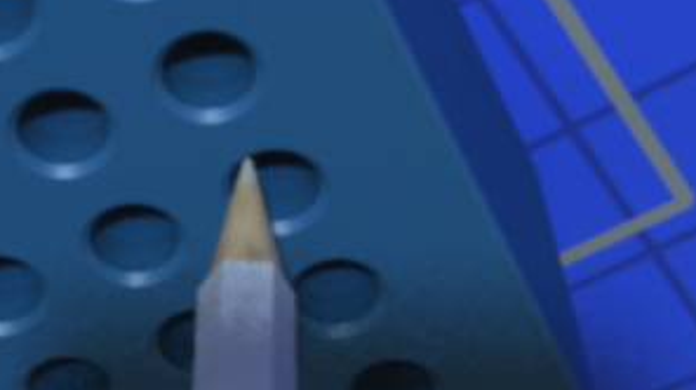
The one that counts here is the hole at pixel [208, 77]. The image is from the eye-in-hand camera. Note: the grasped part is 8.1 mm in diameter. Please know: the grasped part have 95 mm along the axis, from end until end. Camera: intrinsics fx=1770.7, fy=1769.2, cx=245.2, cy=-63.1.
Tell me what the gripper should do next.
Swing the grasped part's tail end 2° right and 4° closer to the camera, pivoting on its leading end. Shift the grasped part 0.0034 m left and 0.0081 m closer to the camera. Then push it straight in.
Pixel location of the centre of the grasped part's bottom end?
[247, 162]
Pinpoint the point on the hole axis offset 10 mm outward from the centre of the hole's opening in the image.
[208, 146]
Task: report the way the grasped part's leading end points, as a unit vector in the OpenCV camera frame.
[0.01, -0.57, 0.82]
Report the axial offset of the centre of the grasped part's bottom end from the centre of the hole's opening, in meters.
0.0021
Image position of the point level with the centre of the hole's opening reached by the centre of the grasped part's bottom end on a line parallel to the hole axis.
[247, 148]
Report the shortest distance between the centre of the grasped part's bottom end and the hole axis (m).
0.0088
